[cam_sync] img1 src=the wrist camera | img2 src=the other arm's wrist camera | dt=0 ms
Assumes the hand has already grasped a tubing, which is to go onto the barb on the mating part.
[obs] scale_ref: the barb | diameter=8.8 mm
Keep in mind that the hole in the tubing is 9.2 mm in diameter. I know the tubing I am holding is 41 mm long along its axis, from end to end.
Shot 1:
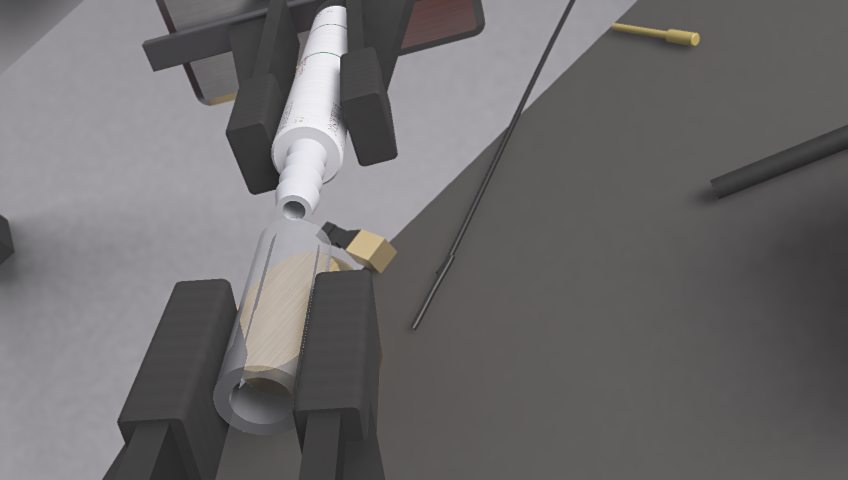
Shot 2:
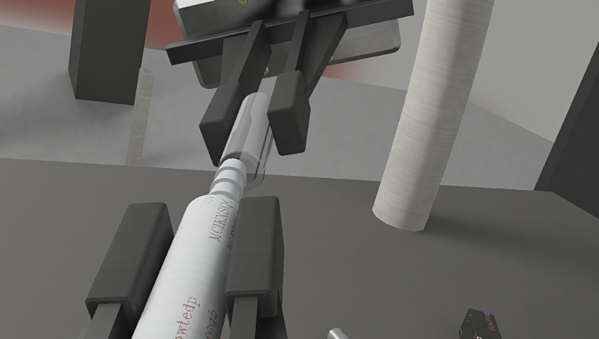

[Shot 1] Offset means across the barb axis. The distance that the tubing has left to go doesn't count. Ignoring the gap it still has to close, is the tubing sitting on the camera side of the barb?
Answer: No

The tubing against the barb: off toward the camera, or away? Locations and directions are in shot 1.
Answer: away

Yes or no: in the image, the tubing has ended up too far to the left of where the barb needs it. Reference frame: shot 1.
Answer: No

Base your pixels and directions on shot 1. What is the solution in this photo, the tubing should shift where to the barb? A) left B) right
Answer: A
